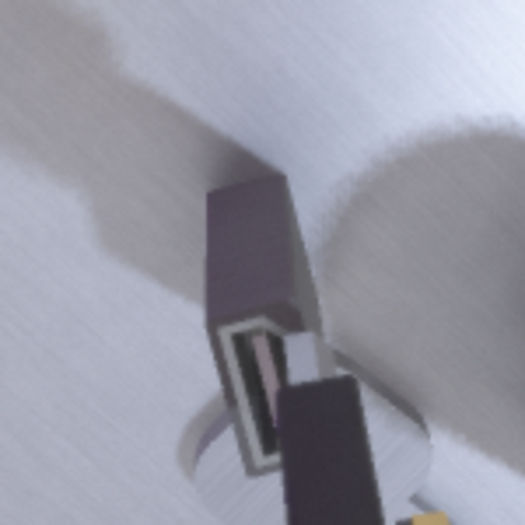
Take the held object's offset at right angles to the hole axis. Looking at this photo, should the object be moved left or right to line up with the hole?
It should be moved left.

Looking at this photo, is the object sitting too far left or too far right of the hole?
It's sitting too far right.

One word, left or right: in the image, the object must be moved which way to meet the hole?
left

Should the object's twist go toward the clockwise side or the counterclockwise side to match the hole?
counterclockwise

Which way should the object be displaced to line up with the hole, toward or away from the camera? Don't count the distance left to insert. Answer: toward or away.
away

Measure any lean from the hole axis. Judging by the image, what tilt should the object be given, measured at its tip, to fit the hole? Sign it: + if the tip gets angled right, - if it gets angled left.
2°

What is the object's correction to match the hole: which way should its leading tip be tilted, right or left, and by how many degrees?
Right, 2 degrees
